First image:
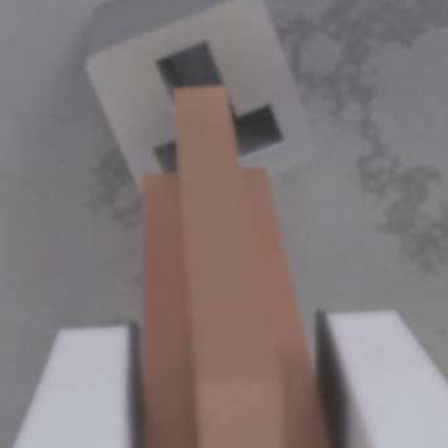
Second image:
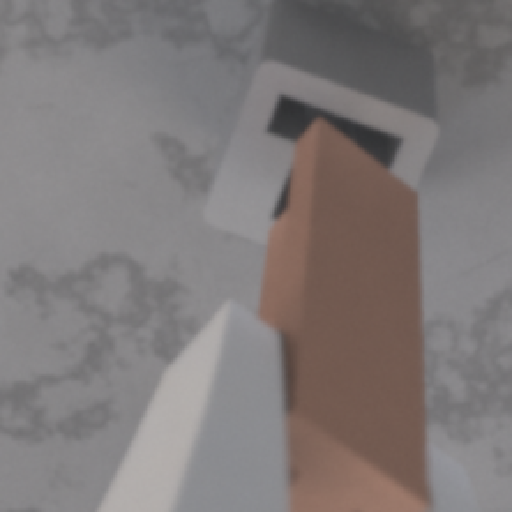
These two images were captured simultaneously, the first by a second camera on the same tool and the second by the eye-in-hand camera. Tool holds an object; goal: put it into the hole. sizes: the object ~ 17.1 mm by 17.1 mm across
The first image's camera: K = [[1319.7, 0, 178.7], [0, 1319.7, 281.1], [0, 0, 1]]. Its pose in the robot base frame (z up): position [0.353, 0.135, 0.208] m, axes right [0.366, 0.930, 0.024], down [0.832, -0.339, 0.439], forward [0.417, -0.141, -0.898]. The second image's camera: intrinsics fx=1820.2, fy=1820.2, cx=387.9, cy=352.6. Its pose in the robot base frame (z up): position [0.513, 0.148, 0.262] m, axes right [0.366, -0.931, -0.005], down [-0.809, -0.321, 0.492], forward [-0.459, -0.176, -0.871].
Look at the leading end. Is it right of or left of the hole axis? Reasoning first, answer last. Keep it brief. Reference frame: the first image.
Leading end at [202, 147], hole at [203, 109]
Gap along the axis ≈ 10.9 mm
Pushed straight in, it lands at [199, 120]
Its miss has a component of 5.7 px left
Scale that way ≈ 6.97 px/mm
Offset = 5.7 / 6.97 = 0.8 mm
=> Left
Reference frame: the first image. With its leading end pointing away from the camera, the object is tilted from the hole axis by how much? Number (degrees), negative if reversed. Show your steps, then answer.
If it were straight, the object would be seen about 20° from end-on
It's seen about 21° from end-on
Its rear end leans 21 - 20 = 1° away from the camera, so its leading end points toward the camera
=> -1
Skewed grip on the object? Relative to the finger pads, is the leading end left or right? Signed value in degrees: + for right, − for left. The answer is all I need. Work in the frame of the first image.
0
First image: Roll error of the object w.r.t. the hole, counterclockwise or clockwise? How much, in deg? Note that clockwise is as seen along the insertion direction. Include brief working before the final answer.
Across its leading end, its midline runs from [139, 150] to [264, 143]
Matched to the hole, that would run from [144, 169] to [261, 124]
So it's rolled about 19° clockwise
=> Clockwise, 19°
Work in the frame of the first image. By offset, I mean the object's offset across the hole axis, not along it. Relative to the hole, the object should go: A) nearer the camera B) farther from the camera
A
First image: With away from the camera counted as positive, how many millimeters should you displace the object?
-1.7 mm
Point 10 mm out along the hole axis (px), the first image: [206, 132]
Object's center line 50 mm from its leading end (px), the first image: [223, 321]
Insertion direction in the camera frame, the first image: [-0.02, -0.44, 0.90]
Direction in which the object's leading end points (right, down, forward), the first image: [-0.03, -0.45, 0.89]
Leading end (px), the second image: [328, 200]
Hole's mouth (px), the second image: [319, 173]
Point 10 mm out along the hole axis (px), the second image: [317, 203]
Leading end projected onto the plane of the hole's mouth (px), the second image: [331, 167]
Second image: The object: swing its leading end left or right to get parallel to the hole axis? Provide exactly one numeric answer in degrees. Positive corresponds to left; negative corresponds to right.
0
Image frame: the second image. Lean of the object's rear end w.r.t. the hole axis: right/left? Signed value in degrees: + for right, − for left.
0
